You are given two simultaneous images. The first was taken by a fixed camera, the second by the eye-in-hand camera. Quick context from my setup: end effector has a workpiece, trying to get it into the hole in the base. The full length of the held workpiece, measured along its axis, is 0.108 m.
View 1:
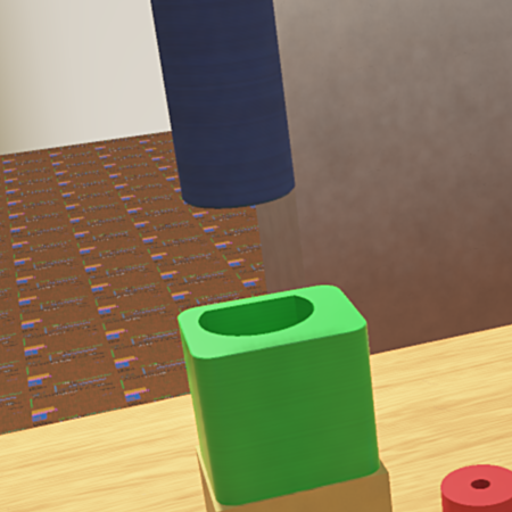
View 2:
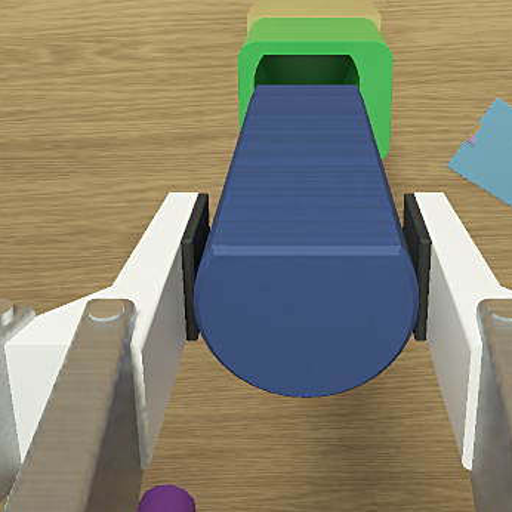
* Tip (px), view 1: [239, 194]
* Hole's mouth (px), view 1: [256, 313]
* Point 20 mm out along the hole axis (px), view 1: [249, 261]
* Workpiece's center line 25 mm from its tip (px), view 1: [229, 122]
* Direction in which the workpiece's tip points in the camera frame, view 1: [0.08, 0.92, 0.38]
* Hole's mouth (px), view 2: [306, 86]
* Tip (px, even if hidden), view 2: [306, 116]
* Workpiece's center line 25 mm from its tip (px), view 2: [306, 142]
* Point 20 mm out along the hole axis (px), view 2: [306, 100]
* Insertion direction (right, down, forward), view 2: [0.00, -0.28, 0.96]
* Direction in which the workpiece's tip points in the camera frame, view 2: [0.00, -0.27, 0.96]
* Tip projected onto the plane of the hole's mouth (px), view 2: [306, 82]
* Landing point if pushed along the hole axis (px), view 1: [255, 312]
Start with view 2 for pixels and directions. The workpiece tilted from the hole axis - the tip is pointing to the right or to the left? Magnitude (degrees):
0°
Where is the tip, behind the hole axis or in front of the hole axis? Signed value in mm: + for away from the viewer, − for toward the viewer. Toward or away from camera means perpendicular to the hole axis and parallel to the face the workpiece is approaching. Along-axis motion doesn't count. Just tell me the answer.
-1.5
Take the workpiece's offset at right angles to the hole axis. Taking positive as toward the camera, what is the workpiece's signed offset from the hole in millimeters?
+1.5 mm
